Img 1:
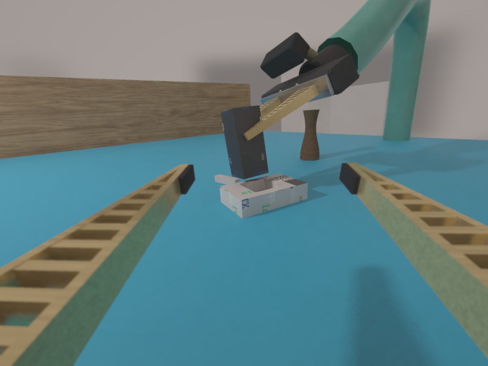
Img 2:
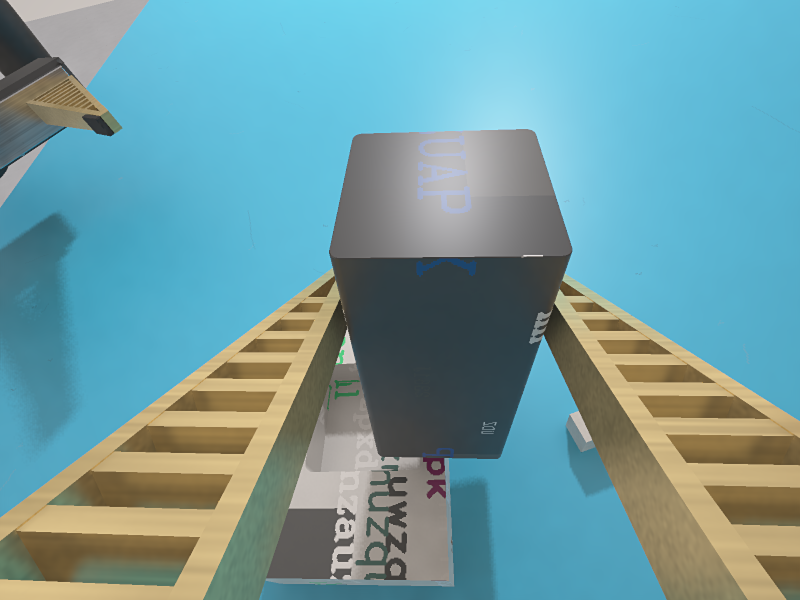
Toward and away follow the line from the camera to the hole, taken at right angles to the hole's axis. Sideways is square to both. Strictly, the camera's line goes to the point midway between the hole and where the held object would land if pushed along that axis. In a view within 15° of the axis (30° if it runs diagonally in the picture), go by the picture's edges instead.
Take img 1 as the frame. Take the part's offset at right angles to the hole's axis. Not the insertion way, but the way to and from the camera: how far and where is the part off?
21.3 mm too far from the camera
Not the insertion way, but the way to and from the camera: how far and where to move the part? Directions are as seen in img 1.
21.3 mm closer to the camera
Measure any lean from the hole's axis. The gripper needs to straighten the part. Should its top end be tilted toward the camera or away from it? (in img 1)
toward
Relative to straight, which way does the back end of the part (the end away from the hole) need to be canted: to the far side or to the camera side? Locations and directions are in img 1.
Camera side
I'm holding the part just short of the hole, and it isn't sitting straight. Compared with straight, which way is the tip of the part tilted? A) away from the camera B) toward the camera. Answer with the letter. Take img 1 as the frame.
B
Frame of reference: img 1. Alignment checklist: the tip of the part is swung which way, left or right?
right
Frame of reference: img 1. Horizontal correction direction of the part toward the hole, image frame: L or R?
R
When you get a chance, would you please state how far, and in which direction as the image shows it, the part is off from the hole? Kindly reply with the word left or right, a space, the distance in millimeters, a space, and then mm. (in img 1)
left 12.5 mm
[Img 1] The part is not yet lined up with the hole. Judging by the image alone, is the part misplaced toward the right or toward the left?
Toward the left
